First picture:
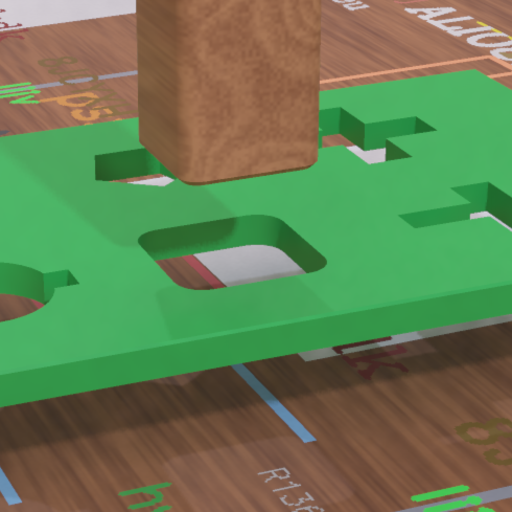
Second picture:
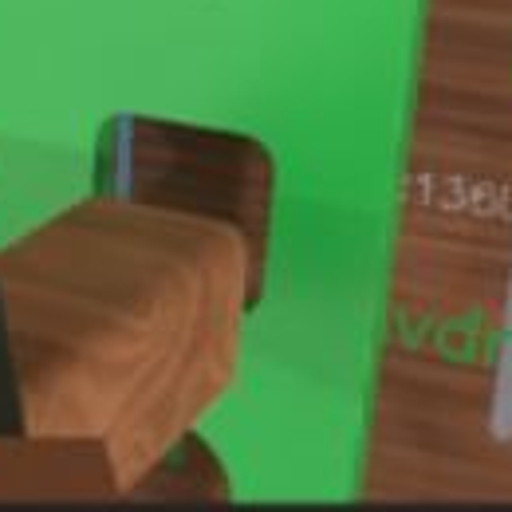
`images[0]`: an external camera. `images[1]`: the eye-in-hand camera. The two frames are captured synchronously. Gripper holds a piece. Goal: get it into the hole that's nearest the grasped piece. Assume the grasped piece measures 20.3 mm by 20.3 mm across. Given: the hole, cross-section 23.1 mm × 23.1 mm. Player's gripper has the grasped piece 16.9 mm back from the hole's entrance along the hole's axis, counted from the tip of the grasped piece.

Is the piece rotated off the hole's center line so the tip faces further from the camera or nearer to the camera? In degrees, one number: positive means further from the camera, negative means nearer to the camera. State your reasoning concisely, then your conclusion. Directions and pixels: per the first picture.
If it were straight, the piece would be seen about 69° from end-on
It's seen about 69° from end-on
Its back end leans 69 - 69 = 0°
Final answer: 0
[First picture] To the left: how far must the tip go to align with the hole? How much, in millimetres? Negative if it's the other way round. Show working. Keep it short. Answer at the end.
Tip at (226, 155), hole at (230, 250)
Gap along the axis ≈ 16.9 mm
Pushed straight in, it lands at (226, 267)
Its miss has a component of 4.0 px to the left
Scale that way ≈ 6.97 px/mm
Offset = 4.0 / 6.97 = 0.6 mm
Final answer: -0.6
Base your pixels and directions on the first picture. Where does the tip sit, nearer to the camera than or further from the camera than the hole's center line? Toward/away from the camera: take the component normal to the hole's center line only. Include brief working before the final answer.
The first picture: tip at (226, 155), hole at (230, 250)
The second picture: tip at (157, 291), hole at (177, 214)
Let g be the gap along the axis, d the offset away from the first picture's camera, and s the offset to the right in the first picture
s ≈ -0.6 mm
In the first picture it looks 13.2 mm out along the axis: 0.92 g + 0.4 d = 13.2
In the second picture it looks 5.6 mm across the axis (down is positive): -0.92 d - 0.4 s = 5.6
Solving: g = 16.9 mm, d = -5.8 mm
Final answer: Nearer
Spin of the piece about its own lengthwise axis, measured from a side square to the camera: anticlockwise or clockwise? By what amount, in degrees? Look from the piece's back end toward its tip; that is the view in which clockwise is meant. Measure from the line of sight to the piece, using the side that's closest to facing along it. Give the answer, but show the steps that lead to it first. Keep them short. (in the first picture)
Across its tip, its midline runs from (163, 164) to (288, 145)
Square to the camera, that would run from (159, 155) to (294, 154)
So it's rolled about 22° anticlockwise
Final answer: 22 degrees anticlockwise
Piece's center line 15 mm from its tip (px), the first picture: (226, 50)
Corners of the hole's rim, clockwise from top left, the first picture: (129, 234), (272, 211), (337, 268), (184, 294)
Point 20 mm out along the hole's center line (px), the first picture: (230, 120)
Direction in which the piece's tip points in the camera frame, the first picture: [0.04, 0.90, 0.43]
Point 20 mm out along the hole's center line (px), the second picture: (103, 267)
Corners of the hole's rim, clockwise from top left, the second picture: (96, 107), (279, 139), (260, 323), (87, 280)
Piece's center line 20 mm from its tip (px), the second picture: (73, 357)
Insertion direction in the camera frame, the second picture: [0.56, -0.30, 0.77]
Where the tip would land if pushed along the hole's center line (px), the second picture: (216, 244)
